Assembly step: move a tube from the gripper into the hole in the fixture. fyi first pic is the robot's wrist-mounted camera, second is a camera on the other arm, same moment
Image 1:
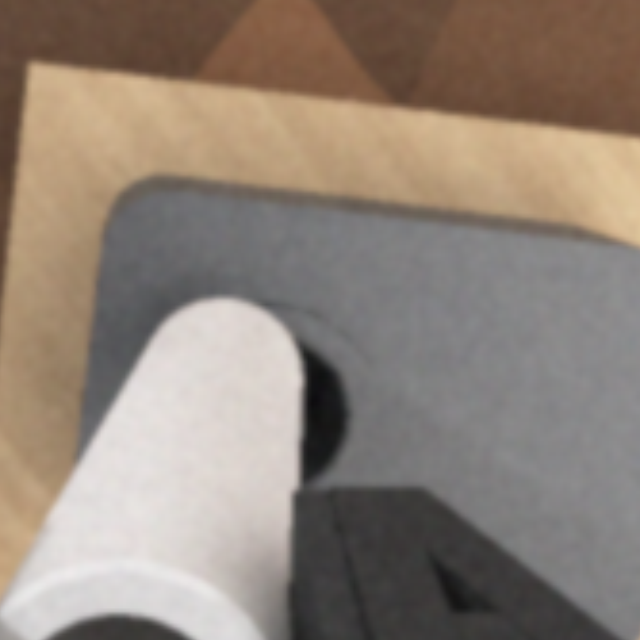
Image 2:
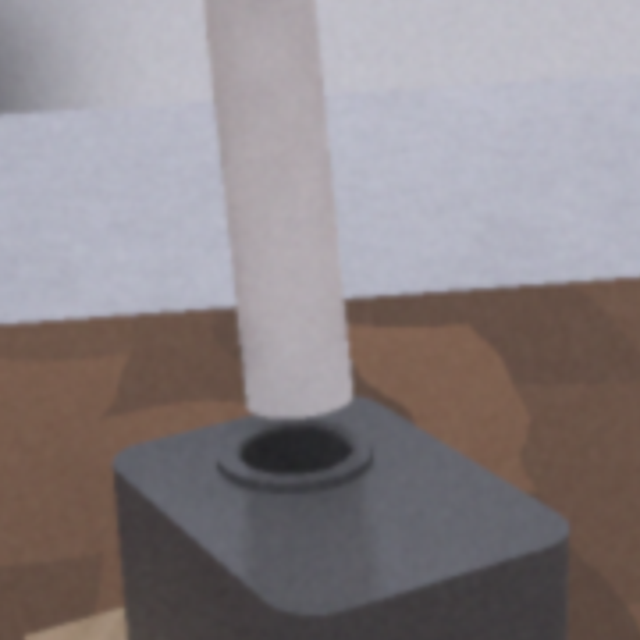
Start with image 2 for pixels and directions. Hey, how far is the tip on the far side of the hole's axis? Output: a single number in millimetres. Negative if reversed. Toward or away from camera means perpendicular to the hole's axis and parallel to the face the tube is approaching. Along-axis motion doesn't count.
+6
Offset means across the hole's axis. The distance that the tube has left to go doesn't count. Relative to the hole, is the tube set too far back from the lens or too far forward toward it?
Too far back from the lens, 6 mm.
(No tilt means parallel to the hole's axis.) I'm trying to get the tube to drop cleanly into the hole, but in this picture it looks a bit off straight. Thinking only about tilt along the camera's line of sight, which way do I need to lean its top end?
Toward the camera
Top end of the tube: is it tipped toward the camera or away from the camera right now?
away
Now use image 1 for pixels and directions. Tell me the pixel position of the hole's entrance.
(266, 417)
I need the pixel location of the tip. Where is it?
(221, 378)
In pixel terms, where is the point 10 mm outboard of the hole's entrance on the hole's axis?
(275, 436)
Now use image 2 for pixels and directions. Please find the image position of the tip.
(300, 400)
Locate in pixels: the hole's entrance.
(294, 449)
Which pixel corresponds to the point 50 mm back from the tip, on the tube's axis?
(262, 36)
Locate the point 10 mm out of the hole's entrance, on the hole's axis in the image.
(291, 381)
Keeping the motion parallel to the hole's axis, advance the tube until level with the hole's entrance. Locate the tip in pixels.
(301, 431)
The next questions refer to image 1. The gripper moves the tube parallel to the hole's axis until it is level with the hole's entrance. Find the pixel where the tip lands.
(219, 371)
